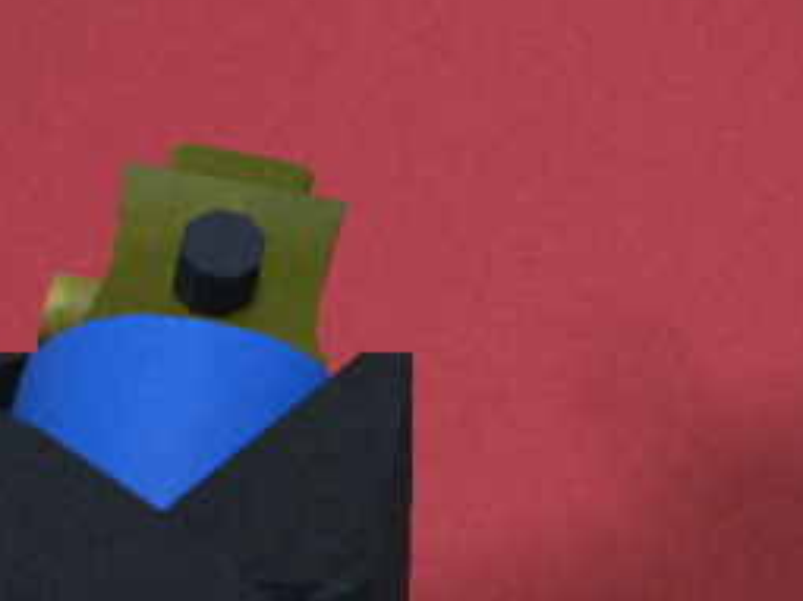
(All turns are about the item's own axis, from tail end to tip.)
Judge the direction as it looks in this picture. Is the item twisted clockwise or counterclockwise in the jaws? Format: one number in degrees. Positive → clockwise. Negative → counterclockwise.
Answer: 16
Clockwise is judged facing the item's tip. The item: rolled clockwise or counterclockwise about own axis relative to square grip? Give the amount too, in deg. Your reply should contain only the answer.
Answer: 16° counterclockwise
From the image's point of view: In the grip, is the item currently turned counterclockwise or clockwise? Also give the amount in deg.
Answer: 16° clockwise
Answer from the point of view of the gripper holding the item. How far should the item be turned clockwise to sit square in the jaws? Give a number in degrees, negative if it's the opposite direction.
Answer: -16
